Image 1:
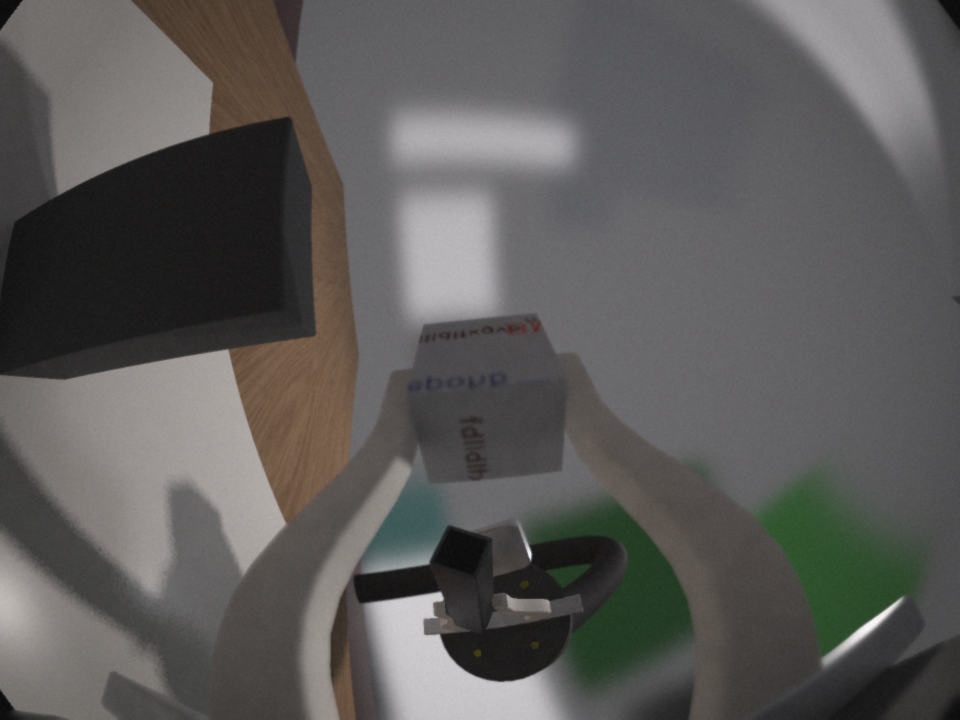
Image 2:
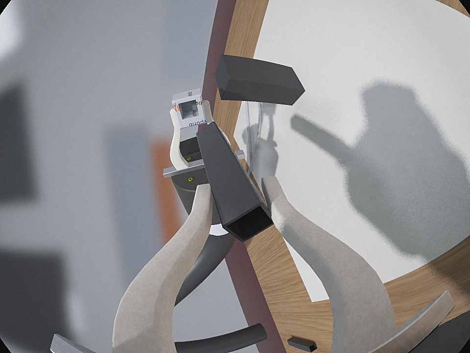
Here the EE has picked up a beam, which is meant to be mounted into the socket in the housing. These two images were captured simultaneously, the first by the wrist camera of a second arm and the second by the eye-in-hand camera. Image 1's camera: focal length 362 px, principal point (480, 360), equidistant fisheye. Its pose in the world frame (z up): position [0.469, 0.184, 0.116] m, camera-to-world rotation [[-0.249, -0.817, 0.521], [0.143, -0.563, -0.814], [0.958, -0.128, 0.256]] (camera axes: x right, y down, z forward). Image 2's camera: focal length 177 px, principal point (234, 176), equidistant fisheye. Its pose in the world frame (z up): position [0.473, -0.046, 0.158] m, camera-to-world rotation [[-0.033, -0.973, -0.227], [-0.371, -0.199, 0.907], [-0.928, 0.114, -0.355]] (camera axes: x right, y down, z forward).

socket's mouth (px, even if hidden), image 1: (492, 429)
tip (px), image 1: (461, 551)
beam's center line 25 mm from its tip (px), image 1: (466, 580)
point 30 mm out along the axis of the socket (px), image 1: (499, 507)
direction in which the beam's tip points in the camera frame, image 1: [-0.04, -0.82, -0.56]
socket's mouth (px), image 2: (188, 109)
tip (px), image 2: (210, 135)
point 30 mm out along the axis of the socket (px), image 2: (189, 123)
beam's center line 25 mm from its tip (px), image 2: (218, 151)
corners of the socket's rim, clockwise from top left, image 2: (178, 103), (195, 99), (199, 115), (182, 119)
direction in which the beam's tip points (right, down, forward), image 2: [-0.28, -0.57, 0.77]
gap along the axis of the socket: 41.6 mm
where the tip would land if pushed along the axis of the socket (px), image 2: (204, 113)
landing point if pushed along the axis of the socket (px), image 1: (436, 453)

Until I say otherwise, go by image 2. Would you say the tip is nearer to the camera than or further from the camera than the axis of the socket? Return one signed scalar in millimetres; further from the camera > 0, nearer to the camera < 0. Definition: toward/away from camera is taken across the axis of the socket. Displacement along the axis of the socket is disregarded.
6.3

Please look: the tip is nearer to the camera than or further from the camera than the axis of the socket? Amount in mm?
6.3 mm further

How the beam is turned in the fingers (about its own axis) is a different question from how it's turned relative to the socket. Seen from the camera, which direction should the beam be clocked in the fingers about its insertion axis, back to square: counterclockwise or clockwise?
clockwise

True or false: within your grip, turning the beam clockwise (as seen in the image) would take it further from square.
False

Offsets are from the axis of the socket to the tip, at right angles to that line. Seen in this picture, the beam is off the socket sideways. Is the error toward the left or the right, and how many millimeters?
Toward the right, 12.9 mm

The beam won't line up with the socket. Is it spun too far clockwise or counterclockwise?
It's spun 22.8° too far counterclockwise.

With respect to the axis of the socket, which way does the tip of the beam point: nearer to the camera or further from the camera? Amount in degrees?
5.6° further

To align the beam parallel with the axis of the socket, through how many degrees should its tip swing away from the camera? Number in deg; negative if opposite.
-5.6

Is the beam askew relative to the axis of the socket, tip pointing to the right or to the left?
left

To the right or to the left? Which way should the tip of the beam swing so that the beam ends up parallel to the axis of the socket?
right

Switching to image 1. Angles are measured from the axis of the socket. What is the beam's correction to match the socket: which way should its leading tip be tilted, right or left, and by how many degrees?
Left, 2.3 degrees

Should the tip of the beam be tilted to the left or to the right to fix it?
The tip should be tilted to the left.
